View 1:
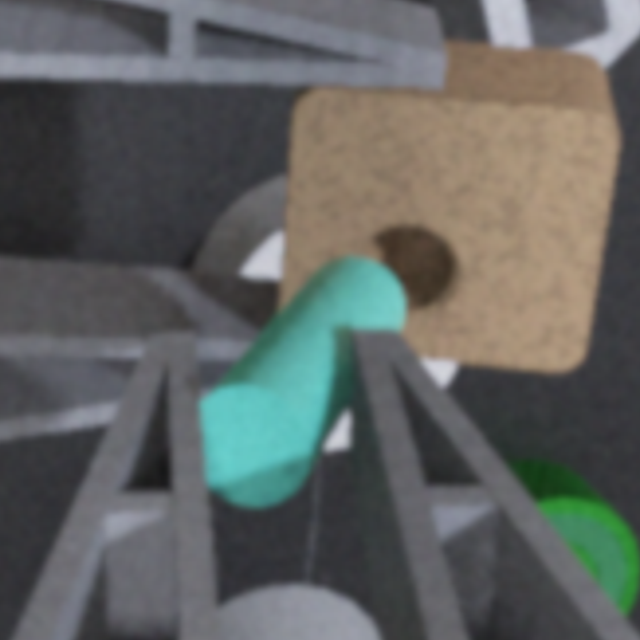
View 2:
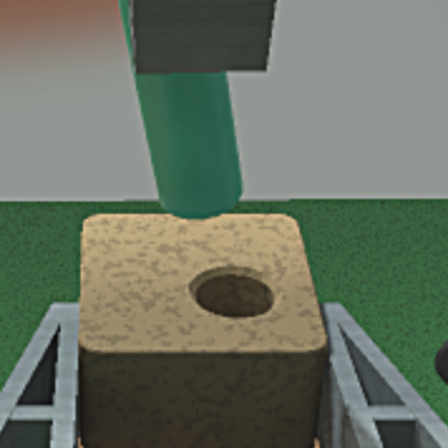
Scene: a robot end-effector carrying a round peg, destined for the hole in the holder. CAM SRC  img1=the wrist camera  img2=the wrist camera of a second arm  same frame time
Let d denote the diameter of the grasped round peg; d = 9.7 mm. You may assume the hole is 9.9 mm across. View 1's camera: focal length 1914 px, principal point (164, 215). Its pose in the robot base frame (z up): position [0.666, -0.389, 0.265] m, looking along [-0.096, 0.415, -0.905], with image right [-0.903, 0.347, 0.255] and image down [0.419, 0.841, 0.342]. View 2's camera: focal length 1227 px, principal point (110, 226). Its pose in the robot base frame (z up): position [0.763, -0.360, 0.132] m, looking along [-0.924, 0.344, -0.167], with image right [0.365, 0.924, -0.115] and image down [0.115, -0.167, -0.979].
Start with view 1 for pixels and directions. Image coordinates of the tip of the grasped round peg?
(353, 306)
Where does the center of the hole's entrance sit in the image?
(403, 273)
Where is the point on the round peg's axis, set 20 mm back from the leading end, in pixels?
(300, 377)
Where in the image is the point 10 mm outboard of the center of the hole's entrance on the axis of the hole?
(402, 322)
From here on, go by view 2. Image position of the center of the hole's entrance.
(235, 291)
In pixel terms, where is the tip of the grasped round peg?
(200, 190)
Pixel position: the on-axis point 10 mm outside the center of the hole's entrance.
(239, 222)
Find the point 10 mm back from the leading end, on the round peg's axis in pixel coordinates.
(188, 122)
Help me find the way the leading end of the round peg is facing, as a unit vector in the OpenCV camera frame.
[0.18, 0.72, 0.67]
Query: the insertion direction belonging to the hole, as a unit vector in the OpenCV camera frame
[0.00, 0.86, 0.52]
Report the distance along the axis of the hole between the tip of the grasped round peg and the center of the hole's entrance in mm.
17 mm
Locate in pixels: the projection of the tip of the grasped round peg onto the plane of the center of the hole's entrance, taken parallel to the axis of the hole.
(195, 314)
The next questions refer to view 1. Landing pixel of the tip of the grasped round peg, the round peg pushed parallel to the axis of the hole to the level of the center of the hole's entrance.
(358, 223)
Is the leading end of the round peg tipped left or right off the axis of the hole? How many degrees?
11° right
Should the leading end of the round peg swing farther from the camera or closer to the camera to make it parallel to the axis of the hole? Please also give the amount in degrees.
11° closer
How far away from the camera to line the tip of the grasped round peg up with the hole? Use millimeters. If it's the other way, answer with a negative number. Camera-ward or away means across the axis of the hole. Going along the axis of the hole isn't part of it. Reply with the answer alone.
6
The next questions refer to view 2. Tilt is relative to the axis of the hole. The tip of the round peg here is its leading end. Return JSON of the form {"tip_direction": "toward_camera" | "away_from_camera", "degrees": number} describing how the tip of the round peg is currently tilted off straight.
{"tip_direction": "away_from_camera", "degrees": 13}
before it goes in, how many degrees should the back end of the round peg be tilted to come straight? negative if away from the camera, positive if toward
-13°
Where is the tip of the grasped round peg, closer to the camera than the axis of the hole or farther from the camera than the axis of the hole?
Closer
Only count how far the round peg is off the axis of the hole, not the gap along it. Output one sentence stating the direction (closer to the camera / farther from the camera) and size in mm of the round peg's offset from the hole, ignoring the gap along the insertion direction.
The round peg is 6 mm closer to the camera.
